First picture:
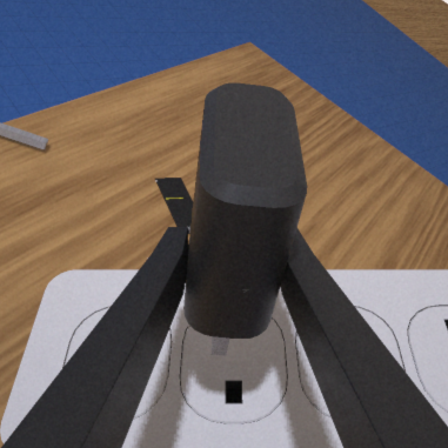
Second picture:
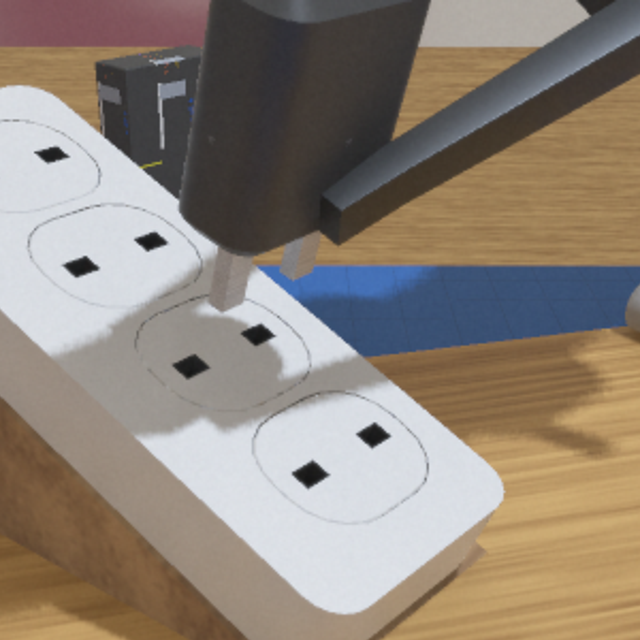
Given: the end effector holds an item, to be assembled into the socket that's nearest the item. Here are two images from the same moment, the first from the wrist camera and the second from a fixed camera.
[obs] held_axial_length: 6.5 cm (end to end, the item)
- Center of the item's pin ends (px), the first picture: [219, 313]
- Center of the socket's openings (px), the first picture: [233, 358]
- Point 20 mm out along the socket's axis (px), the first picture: [233, 320]
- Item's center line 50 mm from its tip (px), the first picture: [243, 182]
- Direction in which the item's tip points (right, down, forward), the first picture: [-0.13, 0.77, 0.62]
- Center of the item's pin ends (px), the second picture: [261, 289]
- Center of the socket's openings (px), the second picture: [225, 350]
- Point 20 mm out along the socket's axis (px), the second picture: [250, 280]
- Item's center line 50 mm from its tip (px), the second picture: [312, 54]
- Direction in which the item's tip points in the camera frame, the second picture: [-0.21, 0.71, 0.67]
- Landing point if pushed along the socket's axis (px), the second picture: [233, 363]
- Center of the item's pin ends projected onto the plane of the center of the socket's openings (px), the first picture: [220, 354]
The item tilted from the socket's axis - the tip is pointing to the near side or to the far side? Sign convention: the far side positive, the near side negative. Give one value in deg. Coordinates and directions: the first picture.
-1
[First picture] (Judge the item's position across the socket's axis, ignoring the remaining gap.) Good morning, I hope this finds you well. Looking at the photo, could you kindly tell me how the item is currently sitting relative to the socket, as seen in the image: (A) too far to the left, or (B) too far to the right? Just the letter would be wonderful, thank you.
A
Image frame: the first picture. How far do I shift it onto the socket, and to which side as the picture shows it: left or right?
4.1 mm to the right
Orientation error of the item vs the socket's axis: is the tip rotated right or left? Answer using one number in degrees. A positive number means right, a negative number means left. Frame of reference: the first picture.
-7
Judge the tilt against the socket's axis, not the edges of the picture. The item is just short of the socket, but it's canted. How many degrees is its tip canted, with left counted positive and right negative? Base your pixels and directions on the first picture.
+7°
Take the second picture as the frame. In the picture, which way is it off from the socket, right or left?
right
